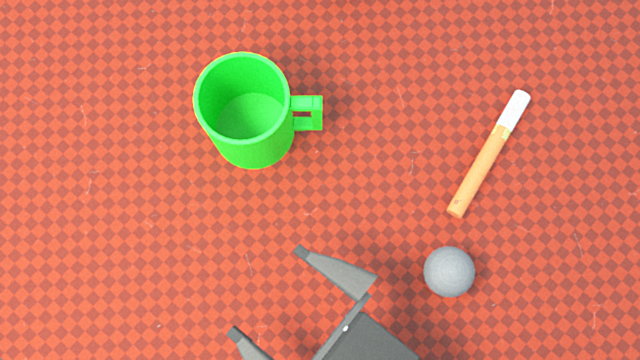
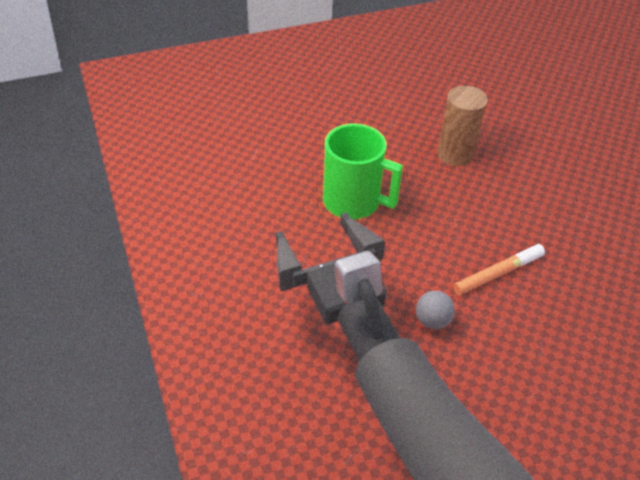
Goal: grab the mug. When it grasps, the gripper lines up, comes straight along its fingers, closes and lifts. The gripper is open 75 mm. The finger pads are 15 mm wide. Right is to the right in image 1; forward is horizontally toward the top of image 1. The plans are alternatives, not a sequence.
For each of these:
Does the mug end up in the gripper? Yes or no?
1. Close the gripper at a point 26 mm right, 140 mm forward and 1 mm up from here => No
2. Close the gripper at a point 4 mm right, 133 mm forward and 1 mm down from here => No
